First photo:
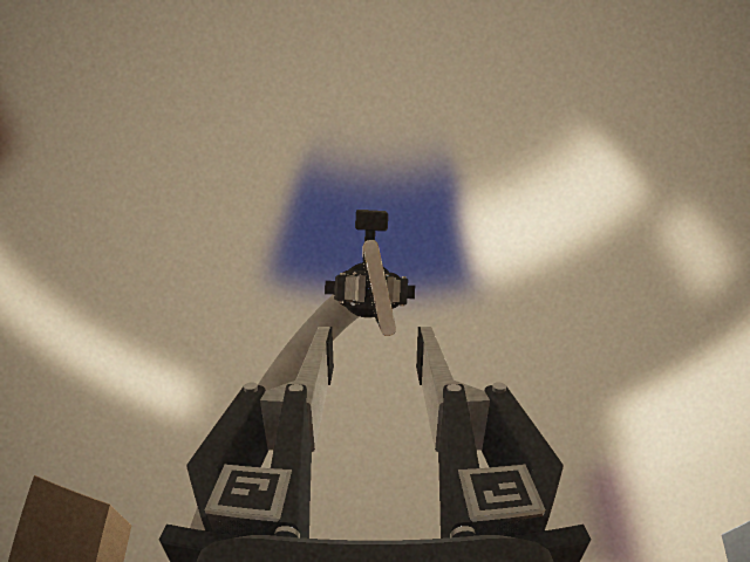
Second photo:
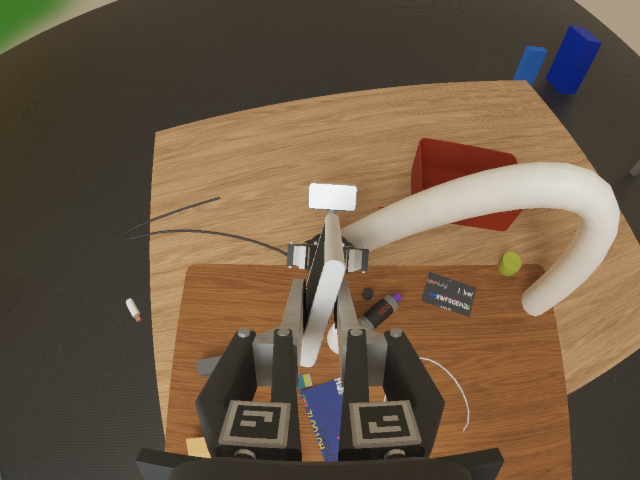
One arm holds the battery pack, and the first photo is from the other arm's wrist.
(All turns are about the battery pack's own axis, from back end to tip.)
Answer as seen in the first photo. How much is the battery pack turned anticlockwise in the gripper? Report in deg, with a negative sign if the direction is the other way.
+15.3
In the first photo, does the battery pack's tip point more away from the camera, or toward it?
toward
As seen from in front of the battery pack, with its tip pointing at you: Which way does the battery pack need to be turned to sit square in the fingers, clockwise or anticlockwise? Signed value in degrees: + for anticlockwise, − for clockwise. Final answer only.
-15.3
